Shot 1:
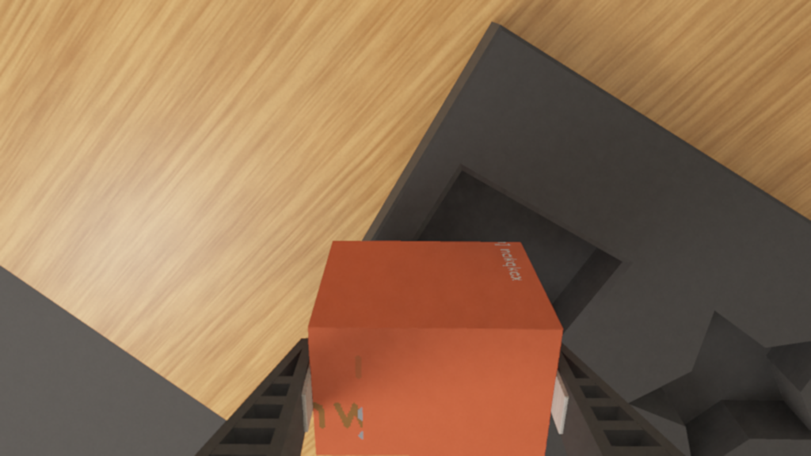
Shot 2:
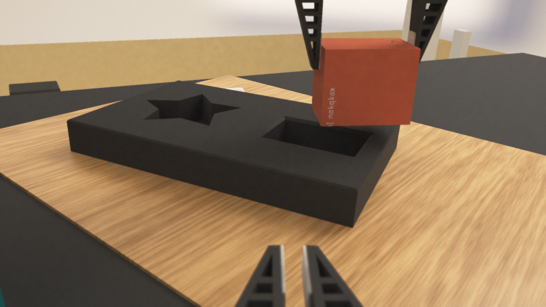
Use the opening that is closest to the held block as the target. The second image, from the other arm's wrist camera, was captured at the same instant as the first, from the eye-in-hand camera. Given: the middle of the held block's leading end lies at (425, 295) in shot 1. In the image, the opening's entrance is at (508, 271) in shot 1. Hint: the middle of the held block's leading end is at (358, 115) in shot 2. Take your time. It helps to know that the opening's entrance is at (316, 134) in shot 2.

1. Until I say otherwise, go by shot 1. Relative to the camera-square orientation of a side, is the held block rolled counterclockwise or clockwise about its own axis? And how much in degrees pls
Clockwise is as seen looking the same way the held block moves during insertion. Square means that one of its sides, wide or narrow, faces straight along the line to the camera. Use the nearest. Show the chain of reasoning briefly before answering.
Across its leading end, its midline runs from (334, 294) to (514, 296)
Square to the camera, that would run from (335, 301) to (515, 288)
So it's rolled about 5° clockwise
Final answer: clockwise, 5°

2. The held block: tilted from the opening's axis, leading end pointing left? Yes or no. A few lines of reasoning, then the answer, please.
Leading end at (425, 295)
30 mm back along its center line: (429, 352)
If it were straight, that would be at (425, 352)
The difference has a component of 4.4 px right
At about 3.81 px/mm, that's 4.4 / 3.81 = 1.2 mm
Its tail end leans asin(1.2 / 30) = 2° that way, so its leading end points left
Final answer: yes

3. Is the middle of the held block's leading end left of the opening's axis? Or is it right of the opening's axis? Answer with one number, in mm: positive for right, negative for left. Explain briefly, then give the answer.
Leading end at (425, 295), opening at (508, 271)
Gap along the axis ≈ 12.6 mm
Pushed straight in, it lands at (425, 276)
Its miss has a component of 82.7 px left
Scale that way ≈ 3.03 px/mm
Offset = 82.7 / 3.03 = 27.3 mm
Final answer: -27.3

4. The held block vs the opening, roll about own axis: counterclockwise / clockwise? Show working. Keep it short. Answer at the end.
Across its leading end, its midline runs from (334, 294) to (514, 296)
Matched to the opening, that would run from (344, 255) to (500, 332)
So it's rolled about 29° counterclockwise
Final answer: counterclockwise

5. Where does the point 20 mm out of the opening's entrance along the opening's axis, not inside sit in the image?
(517, 302)

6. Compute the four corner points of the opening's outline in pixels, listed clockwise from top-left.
(462, 172), (624, 264), (547, 357), (394, 278)

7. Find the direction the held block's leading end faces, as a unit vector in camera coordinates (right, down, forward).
[-0.01, -0.39, 0.92]

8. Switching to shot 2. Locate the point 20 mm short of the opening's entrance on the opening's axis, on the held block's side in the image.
(319, 105)

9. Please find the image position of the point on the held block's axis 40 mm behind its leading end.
(364, 54)

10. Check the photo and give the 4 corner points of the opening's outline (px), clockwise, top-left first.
(259, 135), (285, 116), (370, 133), (353, 155)

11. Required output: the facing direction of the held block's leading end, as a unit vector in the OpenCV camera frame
[-0.01, 0.91, 0.41]

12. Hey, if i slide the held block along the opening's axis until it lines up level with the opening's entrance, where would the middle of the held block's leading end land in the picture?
(356, 133)

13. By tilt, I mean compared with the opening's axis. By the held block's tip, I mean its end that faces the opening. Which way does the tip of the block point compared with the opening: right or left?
Right

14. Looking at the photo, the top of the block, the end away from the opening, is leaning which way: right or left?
left
